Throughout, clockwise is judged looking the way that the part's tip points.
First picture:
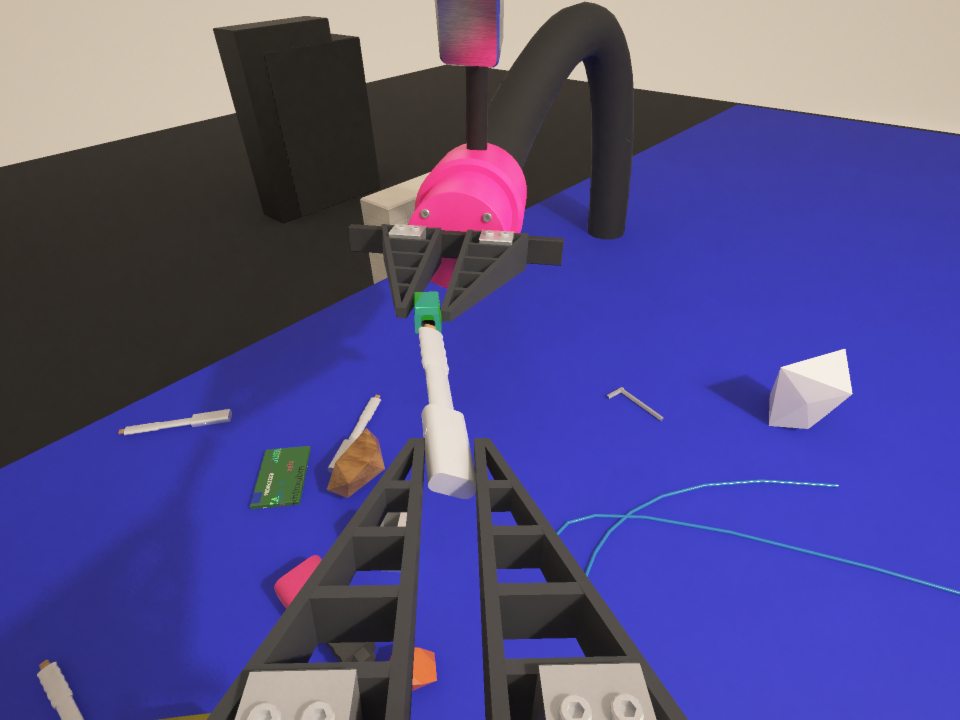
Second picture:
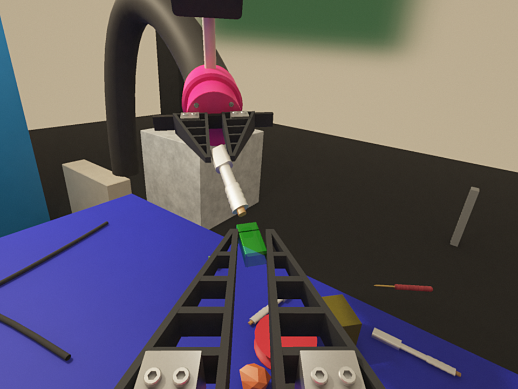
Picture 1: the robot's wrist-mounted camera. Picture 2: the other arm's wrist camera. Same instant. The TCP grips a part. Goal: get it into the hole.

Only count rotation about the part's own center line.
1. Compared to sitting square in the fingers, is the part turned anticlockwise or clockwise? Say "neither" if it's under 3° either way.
Clockwise
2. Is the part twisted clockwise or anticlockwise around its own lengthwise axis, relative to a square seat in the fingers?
Clockwise
